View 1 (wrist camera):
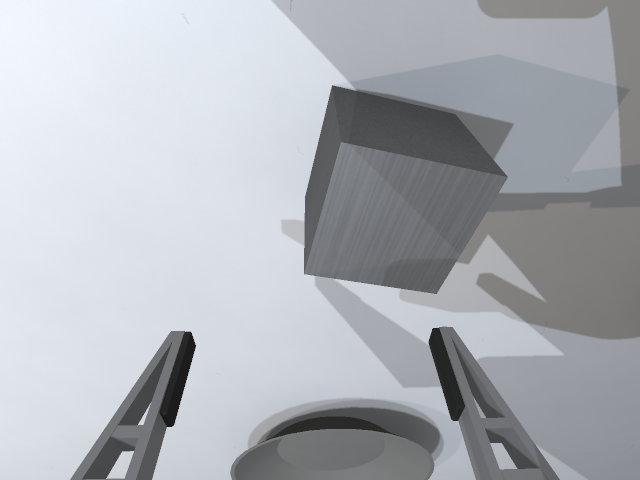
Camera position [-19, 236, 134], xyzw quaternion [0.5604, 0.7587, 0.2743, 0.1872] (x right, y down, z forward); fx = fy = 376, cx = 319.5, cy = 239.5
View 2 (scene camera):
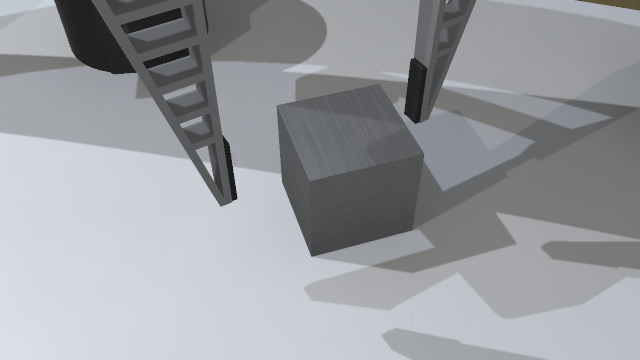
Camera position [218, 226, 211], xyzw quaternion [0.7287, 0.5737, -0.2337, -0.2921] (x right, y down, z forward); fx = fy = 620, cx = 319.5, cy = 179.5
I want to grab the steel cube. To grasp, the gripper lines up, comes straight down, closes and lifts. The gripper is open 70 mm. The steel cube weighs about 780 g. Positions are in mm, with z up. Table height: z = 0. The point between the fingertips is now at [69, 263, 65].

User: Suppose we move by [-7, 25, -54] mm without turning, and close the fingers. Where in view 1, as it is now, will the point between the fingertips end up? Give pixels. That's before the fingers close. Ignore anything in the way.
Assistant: [373, 228]

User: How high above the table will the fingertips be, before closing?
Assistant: 11 mm

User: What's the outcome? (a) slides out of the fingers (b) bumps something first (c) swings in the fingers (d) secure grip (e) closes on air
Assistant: a

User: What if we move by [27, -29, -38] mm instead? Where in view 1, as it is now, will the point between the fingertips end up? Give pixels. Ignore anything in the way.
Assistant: [222, 286]

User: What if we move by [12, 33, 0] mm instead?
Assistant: [396, 374]
